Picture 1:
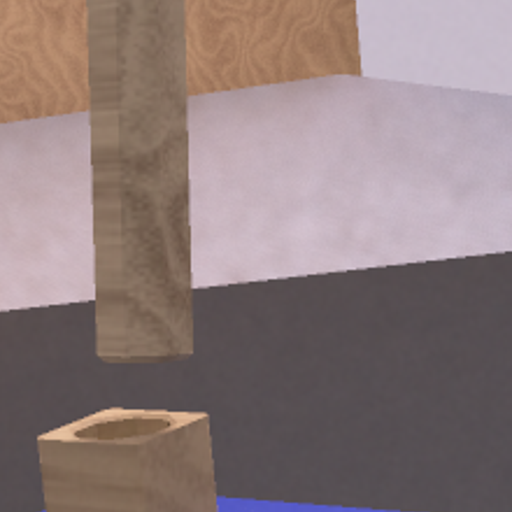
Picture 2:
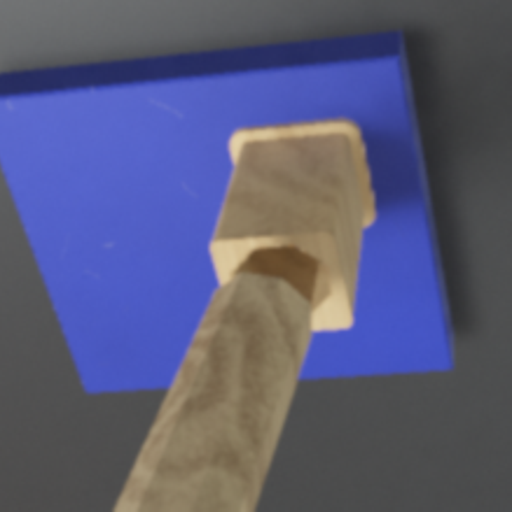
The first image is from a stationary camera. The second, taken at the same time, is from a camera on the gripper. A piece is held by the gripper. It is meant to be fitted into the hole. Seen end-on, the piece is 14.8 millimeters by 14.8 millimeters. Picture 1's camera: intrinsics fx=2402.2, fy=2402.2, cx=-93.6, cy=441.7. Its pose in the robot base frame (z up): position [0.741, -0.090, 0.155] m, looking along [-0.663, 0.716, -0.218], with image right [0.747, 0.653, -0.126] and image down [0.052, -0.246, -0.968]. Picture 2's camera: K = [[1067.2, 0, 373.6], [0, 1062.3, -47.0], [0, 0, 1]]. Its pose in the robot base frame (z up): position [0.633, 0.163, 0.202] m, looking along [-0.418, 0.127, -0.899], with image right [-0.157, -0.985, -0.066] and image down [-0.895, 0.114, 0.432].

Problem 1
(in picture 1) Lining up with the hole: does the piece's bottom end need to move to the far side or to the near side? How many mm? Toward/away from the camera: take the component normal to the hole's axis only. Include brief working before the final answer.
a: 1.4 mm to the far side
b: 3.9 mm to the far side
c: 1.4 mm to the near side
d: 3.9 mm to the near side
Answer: Picture 1: tip at (145, 359), hole at (122, 426)
Picture 2: tip at (266, 306), hole at (282, 285)
Let g be the gap along the axis, d the offset away from picture 1's camera, and s the offset to the right in picture 1
s ≈ 4.7 mm
In picture 1 it looks 9.9 mm out along the axis: 0.98 g + 0.22 d = 9.9
In picture 2 it looks -1.8 mm across the axis (right is positive): -0.55 d - 0.84 s = -1.8
Solving: g = 11.0 mm, d = -3.9 mm
Answer: b
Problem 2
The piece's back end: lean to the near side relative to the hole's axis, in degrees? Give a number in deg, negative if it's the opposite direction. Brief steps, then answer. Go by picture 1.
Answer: If it were straight, the piece would be seen about 79° from end-on
It's seen about 85° from end-on
Its back end leans 85 - 79 = 6° to the far side, so its tip points to the near side
Answer: -6
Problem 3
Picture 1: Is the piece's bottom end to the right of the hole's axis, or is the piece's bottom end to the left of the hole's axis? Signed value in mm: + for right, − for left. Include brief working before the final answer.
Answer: Tip at (145, 359), hole at (122, 426)
Gap along the axis ≈ 11.1 mm
Pushed straight in, it lands at (152, 428)
Its miss has a component of 29.7 px right
Scale that way ≈ 6.38 px/mm
Offset = 29.7 / 6.38 = 4.7 mm
Answer: +4.7
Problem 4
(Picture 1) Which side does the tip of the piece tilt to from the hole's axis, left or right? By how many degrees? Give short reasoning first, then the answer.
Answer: Tip at (145, 359)
50 mm back along its center line: (136, 34)
If it were straight, that would be at (110, 37)
The difference has a component of 26.3 px right
At about 6.61 px/mm, that's 26.3 / 6.61 = 4.0 mm
Its back end leans asin(4.0 / 50) = 5° that way, so its tip points left
Answer: left, 5 deg
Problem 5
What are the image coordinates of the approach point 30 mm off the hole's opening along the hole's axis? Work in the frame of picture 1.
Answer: (102, 239)
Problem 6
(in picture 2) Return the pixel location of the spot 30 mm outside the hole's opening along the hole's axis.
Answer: (251, 440)
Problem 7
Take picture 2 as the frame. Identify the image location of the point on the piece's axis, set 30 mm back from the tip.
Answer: (197, 481)
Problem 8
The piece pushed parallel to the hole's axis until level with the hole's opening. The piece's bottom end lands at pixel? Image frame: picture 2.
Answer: (277, 256)
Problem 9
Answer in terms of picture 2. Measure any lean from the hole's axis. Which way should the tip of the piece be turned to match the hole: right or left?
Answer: Left
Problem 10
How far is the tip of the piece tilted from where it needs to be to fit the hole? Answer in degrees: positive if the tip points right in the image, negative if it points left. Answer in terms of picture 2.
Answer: +7°
